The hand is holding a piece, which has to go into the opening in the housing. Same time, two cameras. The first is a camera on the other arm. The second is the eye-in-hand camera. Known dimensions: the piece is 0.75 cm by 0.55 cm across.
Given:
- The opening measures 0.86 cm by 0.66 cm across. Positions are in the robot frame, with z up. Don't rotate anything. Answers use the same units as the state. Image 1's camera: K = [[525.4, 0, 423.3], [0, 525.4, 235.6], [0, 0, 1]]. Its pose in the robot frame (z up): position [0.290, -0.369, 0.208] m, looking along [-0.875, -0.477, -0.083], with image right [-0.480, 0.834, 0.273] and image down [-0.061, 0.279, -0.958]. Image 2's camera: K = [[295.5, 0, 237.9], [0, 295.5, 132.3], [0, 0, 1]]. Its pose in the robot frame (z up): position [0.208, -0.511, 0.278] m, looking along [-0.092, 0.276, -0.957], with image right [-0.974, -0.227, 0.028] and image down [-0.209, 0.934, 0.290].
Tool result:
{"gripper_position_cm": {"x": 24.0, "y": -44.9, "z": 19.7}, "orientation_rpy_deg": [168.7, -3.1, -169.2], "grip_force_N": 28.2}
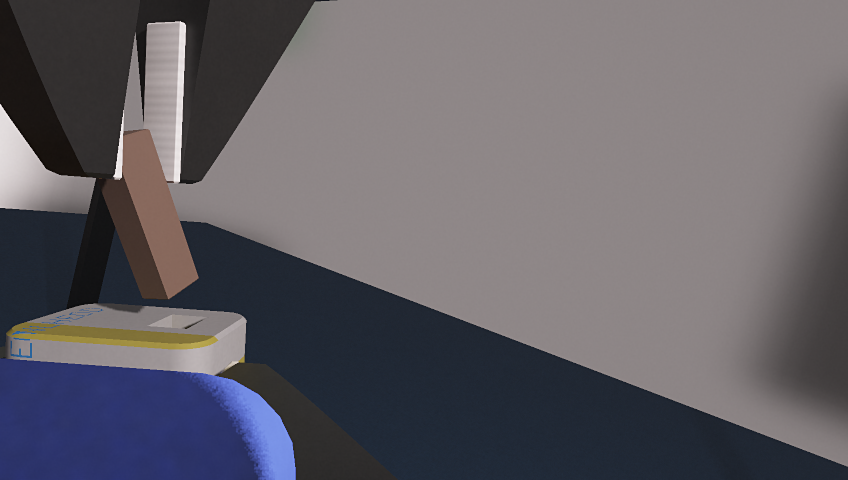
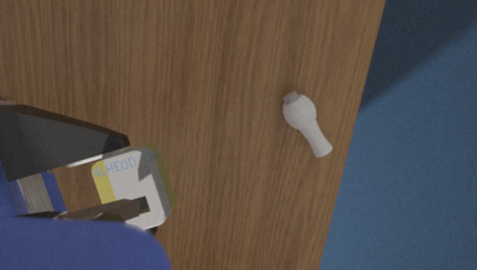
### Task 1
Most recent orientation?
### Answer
[168.7, -3.1, -169.2]
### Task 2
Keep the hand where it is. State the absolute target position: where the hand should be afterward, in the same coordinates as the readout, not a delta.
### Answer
{"x": 24.0, "y": -44.9, "z": 19.7}
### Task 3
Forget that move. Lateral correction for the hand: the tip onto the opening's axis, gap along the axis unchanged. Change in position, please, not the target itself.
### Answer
{"x": 0.0, "y": 0.2, "z": 0.0}
